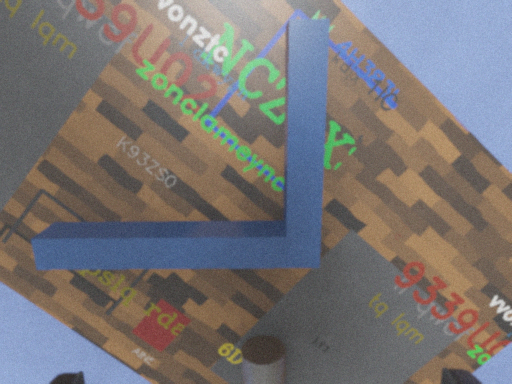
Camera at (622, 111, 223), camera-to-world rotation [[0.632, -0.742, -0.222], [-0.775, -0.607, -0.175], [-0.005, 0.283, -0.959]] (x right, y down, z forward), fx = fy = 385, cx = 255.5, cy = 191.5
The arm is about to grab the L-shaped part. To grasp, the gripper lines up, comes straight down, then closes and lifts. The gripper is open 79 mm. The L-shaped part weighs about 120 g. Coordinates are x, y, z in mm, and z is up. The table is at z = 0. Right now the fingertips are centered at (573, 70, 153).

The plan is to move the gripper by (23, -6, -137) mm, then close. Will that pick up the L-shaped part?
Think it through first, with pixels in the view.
Open fingertips: (223, 172) and (365, 170)
Their height above the table: 15 mm
Way in: clear.
The fingers overlap it by 11 mm from their tips.
Width at the pads: 18 mm
Once gripped, the pads press on it head-on.
Weight: about 120 g
Center of mass: (228, 201), 45 mm horizontally from the middle of where it's gripped
The pads can hold that.
Answer: Yes

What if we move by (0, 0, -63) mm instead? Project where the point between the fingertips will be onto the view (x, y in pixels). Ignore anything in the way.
(260, 253)
